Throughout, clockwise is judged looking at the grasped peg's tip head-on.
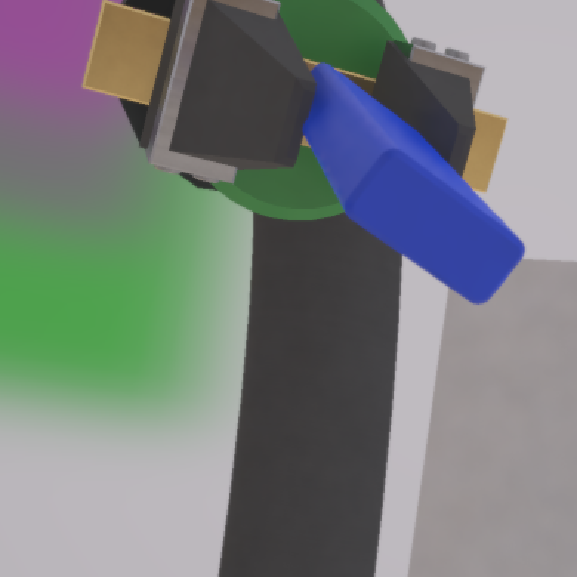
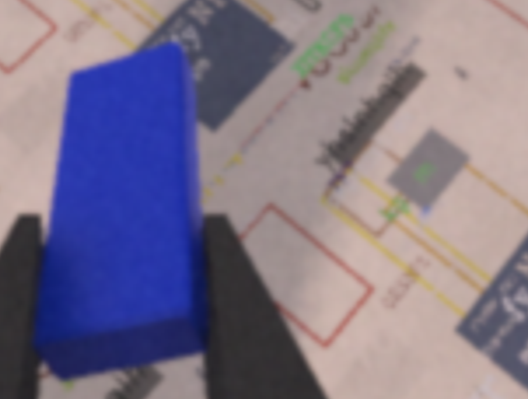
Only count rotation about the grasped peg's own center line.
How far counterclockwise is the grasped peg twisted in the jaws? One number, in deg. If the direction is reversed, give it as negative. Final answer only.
-21
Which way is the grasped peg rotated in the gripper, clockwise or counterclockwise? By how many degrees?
Clockwise, 21°
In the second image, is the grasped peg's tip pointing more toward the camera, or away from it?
Away
